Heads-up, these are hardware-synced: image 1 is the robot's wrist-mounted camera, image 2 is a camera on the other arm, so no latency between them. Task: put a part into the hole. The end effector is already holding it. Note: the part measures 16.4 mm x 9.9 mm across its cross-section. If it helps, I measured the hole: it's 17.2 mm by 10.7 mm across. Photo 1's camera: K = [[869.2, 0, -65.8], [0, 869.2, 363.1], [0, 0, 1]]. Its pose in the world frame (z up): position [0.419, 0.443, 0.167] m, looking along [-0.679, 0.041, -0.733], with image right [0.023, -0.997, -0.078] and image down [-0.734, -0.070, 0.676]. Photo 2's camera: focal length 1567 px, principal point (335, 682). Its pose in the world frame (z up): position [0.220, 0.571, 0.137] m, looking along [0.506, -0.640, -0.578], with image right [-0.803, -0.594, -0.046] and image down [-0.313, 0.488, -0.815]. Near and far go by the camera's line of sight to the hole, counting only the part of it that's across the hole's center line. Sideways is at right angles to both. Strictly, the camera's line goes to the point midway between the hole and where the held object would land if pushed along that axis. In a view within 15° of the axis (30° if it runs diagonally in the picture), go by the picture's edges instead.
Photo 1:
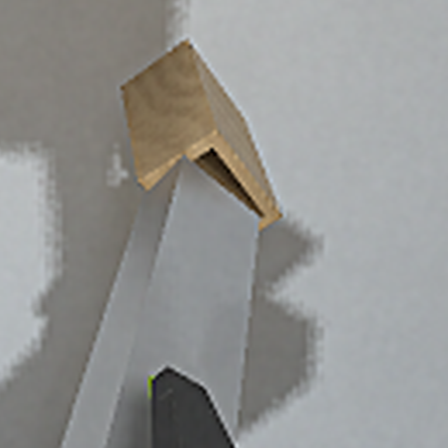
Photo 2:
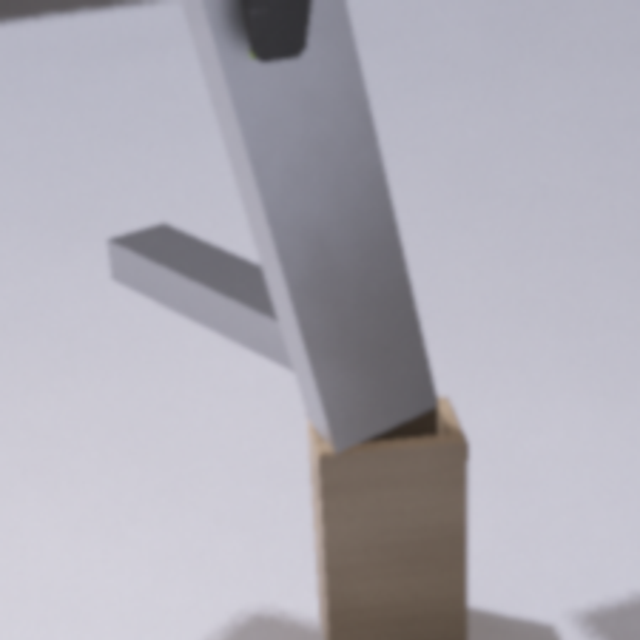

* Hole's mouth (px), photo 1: (211, 200)
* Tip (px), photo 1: (200, 205)
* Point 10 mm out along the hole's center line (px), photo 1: (221, 234)
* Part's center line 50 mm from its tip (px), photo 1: (159, 393)
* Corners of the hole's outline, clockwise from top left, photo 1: (156, 184), (213, 147), (265, 216), (210, 249)
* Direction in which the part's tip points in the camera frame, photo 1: [0.33, -0.60, 0.73]
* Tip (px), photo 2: (373, 413)
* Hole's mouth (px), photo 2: (385, 424)
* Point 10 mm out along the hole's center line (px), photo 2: (383, 359)
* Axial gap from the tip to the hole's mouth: 3 mm
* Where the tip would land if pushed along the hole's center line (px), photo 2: (374, 429)
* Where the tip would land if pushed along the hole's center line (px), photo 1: (198, 197)
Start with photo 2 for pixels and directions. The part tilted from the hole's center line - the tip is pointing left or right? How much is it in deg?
Right, 11°
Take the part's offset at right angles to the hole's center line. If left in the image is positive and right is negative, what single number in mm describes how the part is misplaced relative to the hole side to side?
+2 mm
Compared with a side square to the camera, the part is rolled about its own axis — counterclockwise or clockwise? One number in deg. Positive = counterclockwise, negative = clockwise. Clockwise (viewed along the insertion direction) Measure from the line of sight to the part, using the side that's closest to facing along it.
+16
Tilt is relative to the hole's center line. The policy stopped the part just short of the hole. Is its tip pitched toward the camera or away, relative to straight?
Its tip is pitched away from the camera.
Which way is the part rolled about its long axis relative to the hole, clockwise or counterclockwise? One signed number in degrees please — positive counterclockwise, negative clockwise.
+15
